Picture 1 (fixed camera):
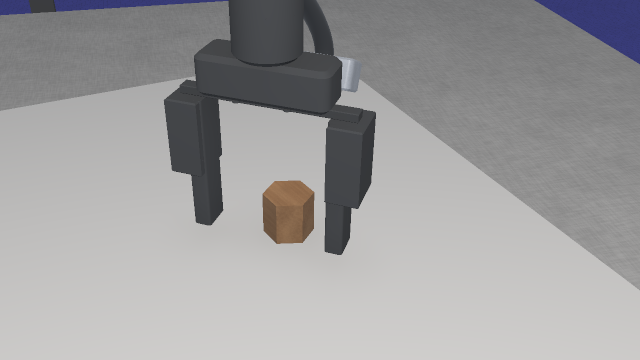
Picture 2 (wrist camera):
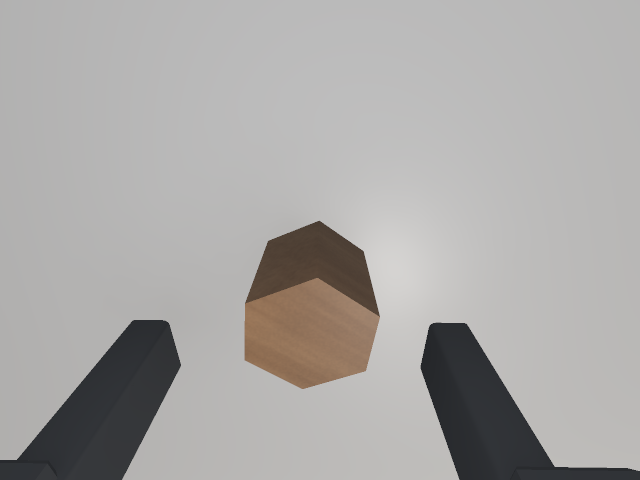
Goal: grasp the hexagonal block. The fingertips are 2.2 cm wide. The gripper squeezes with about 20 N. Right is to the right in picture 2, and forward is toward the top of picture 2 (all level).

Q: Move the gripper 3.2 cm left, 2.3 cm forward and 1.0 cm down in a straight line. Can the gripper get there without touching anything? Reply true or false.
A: false
